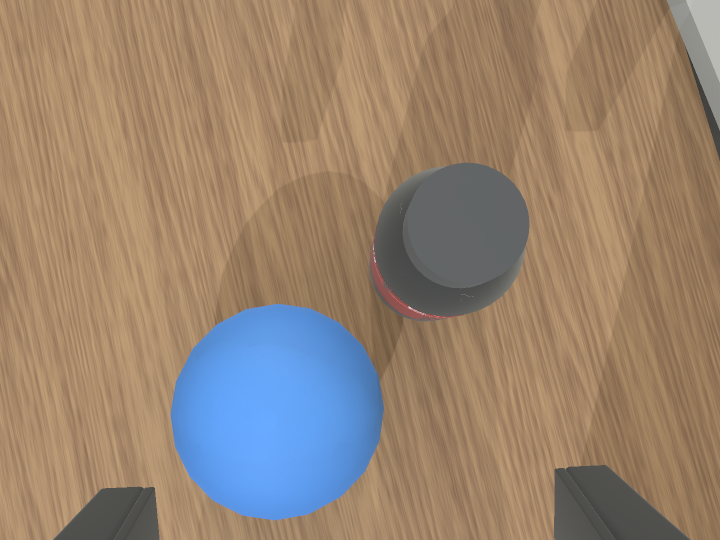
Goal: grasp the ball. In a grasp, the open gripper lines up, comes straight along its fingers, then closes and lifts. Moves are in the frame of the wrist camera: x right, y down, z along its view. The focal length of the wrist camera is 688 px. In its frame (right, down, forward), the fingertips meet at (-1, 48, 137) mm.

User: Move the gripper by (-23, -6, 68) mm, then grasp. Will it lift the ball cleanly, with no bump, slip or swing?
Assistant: Yes

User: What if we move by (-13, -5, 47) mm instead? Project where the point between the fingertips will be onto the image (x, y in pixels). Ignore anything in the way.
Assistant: (308, 432)

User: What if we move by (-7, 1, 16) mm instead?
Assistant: (325, 492)

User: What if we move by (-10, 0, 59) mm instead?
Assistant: (323, 439)

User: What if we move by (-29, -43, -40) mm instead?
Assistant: (150, 307)

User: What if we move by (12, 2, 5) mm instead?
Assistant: (415, 512)

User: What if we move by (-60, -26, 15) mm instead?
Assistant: (84, 371)
